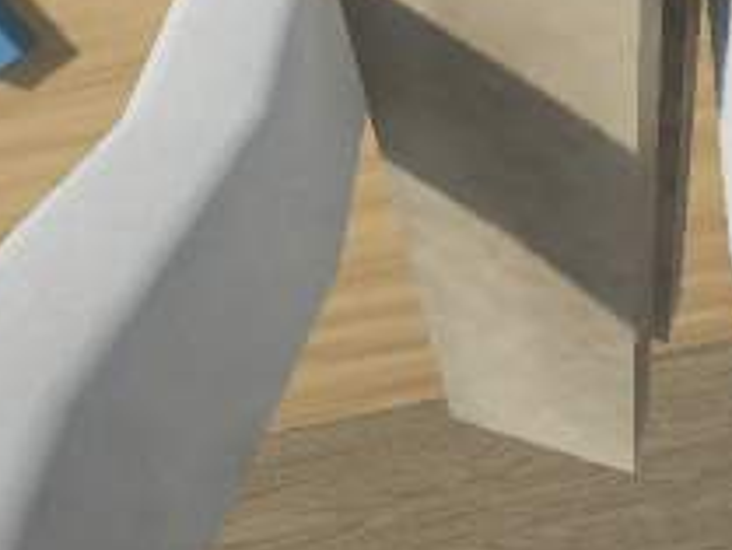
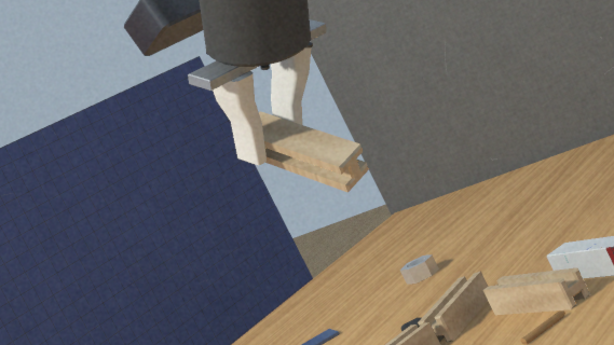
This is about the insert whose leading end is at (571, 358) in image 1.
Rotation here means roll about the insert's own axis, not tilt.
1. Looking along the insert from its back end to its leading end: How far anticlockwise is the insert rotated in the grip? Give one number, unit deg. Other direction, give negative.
-17
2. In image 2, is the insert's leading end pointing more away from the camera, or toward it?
toward
